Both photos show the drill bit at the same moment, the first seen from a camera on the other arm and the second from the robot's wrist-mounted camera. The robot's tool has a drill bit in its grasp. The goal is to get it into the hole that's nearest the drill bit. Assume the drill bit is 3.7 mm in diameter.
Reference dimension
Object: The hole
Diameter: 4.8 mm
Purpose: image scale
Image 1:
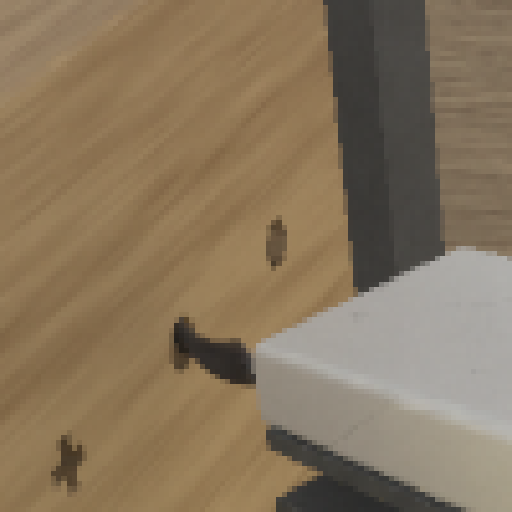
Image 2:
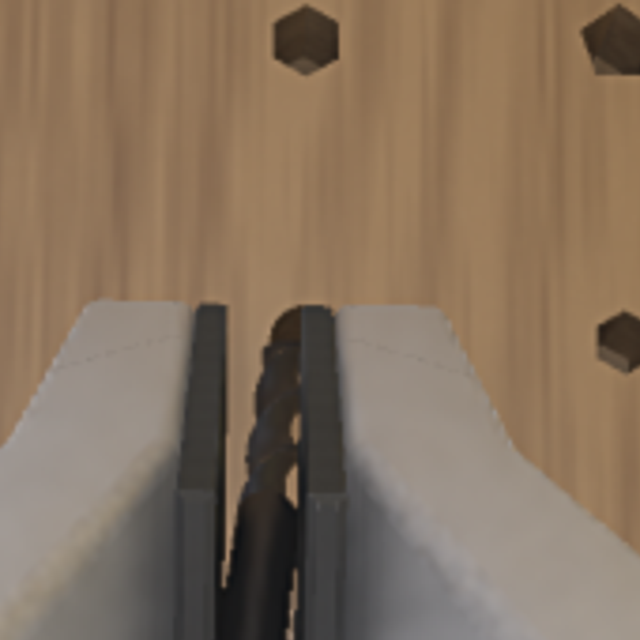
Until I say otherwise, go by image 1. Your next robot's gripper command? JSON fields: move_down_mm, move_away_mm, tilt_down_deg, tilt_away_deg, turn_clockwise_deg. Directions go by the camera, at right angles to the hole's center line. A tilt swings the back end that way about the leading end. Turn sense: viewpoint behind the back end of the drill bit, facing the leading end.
{"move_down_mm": 0.5, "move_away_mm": 1.4, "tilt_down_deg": -12, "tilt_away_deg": 29, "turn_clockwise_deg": 0}
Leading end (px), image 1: (182, 337)
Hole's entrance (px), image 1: (182, 343)
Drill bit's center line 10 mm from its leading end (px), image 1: (249, 368)
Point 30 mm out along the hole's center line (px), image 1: (511, 375)
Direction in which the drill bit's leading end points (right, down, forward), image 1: [-0.68, -0.32, 0.66]
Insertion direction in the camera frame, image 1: [-0.96, -0.11, 0.25]
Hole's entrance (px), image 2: (305, 340)
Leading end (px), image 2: (288, 351)
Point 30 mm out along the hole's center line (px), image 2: (315, 240)
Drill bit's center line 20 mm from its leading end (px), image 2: (274, 465)
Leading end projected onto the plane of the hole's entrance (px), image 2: (288, 353)
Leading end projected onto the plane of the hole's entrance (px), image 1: (176, 336)

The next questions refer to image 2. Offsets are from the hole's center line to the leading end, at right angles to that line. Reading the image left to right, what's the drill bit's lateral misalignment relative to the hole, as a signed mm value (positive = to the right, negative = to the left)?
-1.1 mm

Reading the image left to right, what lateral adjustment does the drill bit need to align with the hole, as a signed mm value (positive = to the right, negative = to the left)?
+1.1 mm

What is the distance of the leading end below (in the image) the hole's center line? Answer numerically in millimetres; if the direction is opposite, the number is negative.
0.9

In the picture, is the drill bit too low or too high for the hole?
It's too low in the picture.
